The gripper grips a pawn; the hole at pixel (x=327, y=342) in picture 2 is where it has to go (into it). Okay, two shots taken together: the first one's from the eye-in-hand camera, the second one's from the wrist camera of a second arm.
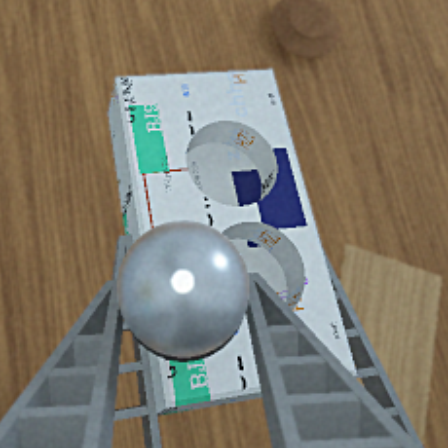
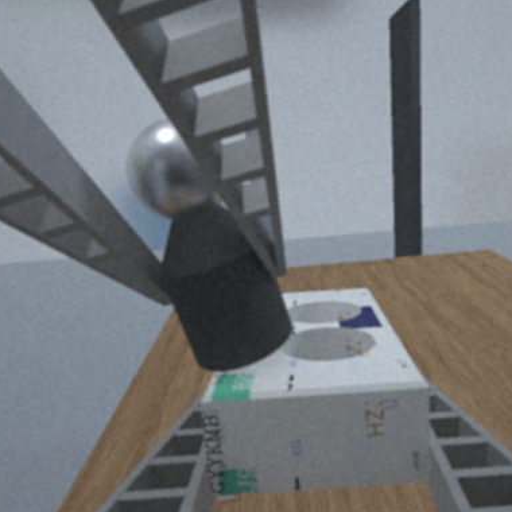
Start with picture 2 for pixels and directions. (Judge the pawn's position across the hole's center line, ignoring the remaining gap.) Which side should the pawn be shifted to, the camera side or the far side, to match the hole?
The far side, 3.9 mm.

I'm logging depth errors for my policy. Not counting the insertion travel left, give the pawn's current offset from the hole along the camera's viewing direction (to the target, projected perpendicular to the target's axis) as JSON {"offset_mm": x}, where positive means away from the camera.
{"offset_mm": -3.9}

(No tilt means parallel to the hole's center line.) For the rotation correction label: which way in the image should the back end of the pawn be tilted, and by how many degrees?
Right, 13.5°

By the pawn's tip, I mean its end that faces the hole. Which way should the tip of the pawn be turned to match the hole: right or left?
Left

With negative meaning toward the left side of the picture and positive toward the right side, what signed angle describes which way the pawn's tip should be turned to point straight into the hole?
-13.5°

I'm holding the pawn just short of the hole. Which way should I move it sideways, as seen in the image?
Right.

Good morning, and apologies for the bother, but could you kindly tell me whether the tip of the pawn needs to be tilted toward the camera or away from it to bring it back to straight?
Toward
